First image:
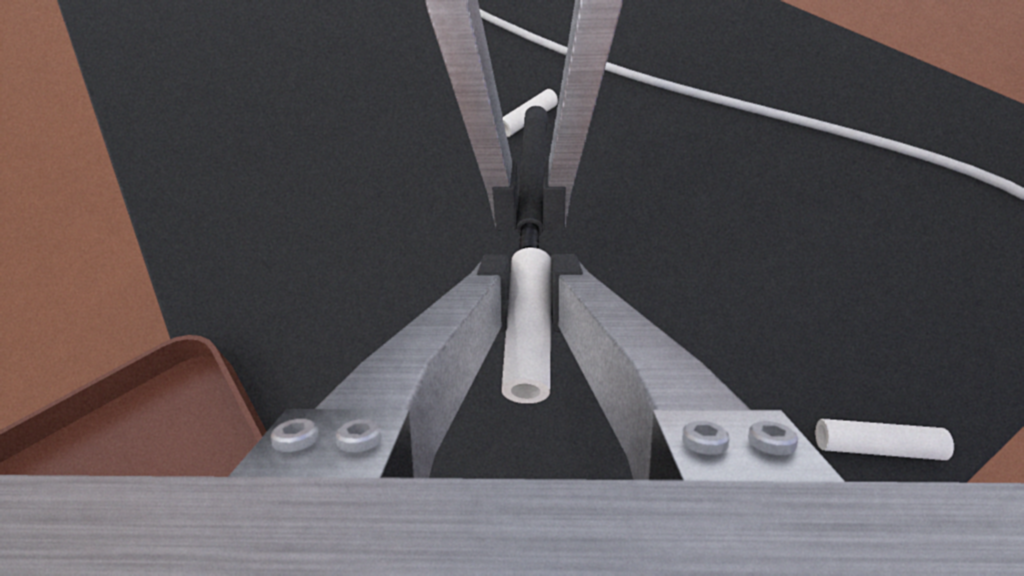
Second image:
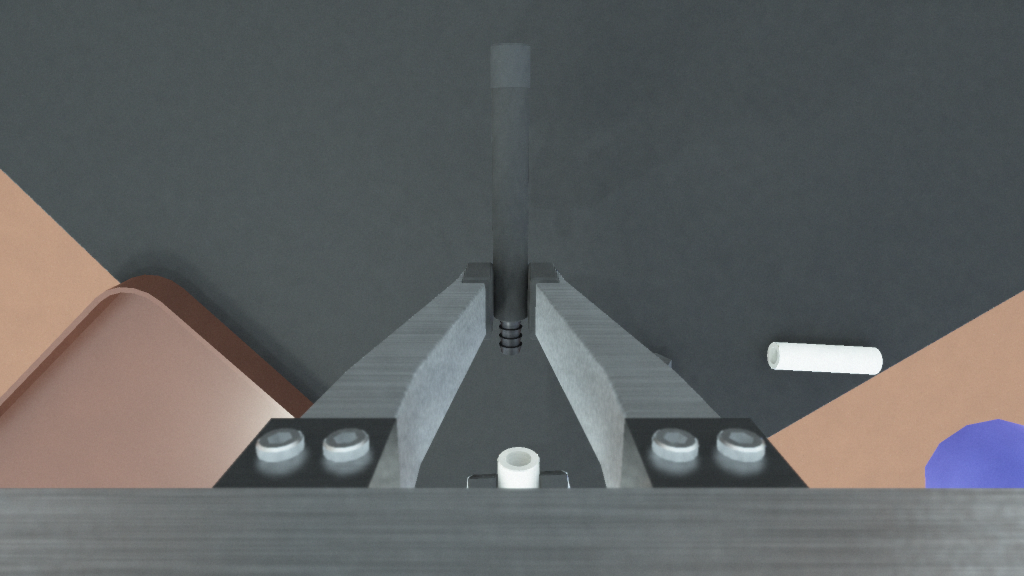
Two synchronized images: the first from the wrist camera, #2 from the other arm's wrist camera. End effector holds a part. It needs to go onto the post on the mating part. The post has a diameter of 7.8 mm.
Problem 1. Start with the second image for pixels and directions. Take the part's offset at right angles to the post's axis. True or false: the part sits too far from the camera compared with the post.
False

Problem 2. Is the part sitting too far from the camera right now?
No
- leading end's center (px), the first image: (531, 261)
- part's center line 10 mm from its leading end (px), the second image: (518, 485)
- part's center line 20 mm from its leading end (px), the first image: (529, 308)
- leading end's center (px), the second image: (518, 458)
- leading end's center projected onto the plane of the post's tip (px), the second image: (518, 382)
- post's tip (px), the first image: (528, 251)
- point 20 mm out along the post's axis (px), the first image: (526, 290)
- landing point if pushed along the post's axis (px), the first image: (534, 208)
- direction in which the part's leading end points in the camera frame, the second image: [0.00, -0.95, -0.30]
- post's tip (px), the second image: (510, 351)
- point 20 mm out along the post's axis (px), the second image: (510, 404)
